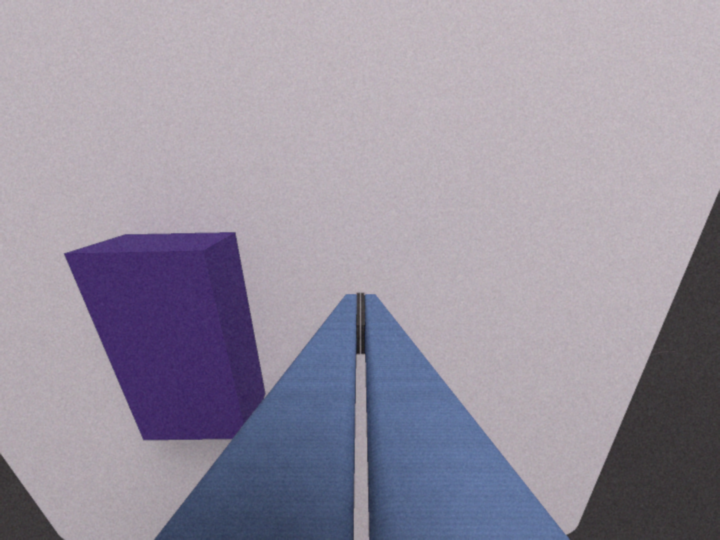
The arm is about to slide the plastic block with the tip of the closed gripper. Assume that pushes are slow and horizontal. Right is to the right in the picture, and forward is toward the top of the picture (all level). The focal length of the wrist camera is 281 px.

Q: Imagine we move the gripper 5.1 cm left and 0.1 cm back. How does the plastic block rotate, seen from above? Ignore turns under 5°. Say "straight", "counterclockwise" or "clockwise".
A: counterclockwise
